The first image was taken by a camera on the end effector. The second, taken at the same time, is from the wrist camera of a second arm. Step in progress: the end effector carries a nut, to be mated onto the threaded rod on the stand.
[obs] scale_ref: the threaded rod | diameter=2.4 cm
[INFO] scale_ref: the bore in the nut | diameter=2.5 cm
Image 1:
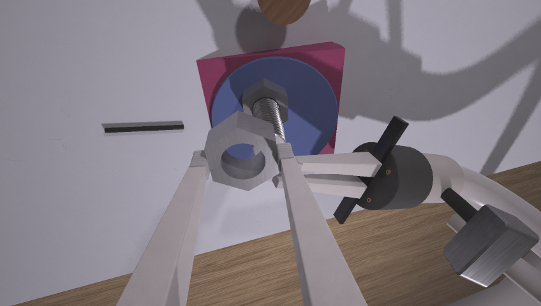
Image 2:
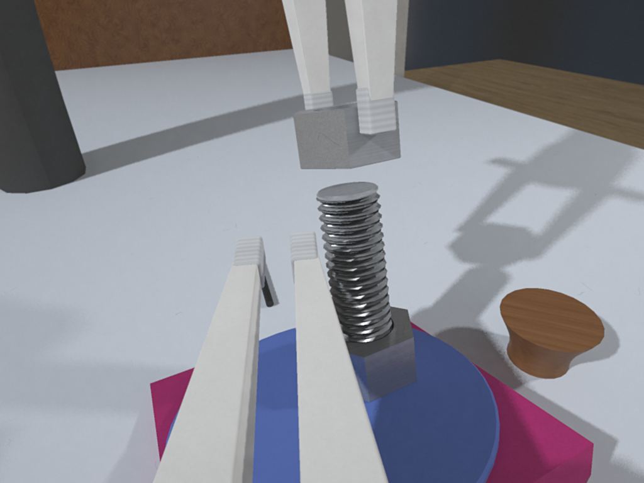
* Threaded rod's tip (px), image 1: [269, 148]
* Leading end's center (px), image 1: [243, 142]
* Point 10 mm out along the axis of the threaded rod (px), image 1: [270, 157]
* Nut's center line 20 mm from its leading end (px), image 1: [243, 161]
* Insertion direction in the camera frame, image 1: [-0.06, -0.58, 0.81]
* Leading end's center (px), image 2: [350, 158]
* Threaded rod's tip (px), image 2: [346, 188]
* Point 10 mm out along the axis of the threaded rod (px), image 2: [343, 161]
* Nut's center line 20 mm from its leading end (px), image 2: [345, 107]
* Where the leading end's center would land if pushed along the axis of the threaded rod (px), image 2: [352, 177]
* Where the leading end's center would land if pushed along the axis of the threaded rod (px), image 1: [243, 136]
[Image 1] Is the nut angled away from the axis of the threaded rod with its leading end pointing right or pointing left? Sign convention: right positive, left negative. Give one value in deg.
-1.2
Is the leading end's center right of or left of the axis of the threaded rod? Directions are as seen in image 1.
Left
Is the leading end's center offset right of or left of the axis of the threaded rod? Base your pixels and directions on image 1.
Left
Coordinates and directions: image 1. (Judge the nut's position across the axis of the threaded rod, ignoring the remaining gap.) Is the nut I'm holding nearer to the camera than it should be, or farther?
It's nearer than it should be.
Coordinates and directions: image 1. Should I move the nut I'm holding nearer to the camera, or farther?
I should move it farther.
